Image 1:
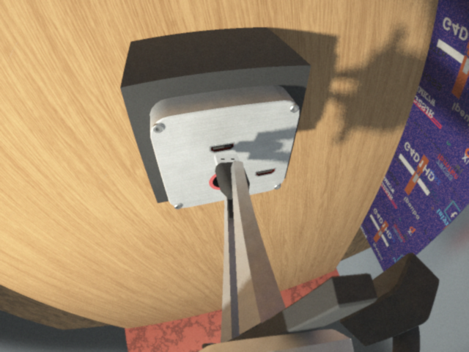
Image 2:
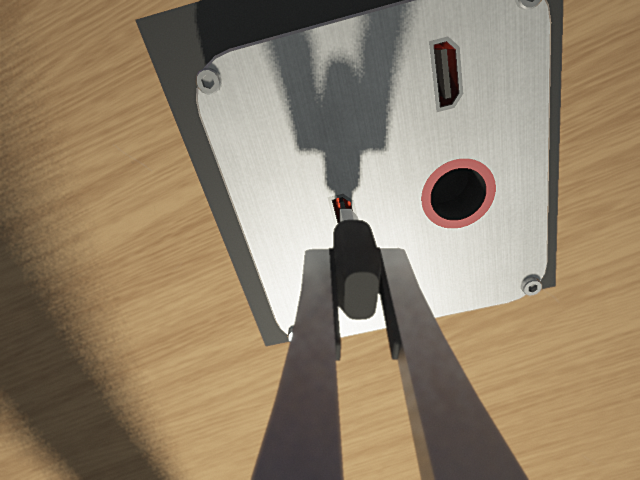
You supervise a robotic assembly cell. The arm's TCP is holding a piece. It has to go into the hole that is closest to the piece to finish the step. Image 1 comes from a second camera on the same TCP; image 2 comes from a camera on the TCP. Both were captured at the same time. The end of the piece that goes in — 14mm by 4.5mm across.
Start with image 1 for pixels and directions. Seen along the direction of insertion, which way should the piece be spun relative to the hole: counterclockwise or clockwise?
It should be spun counterclockwise.
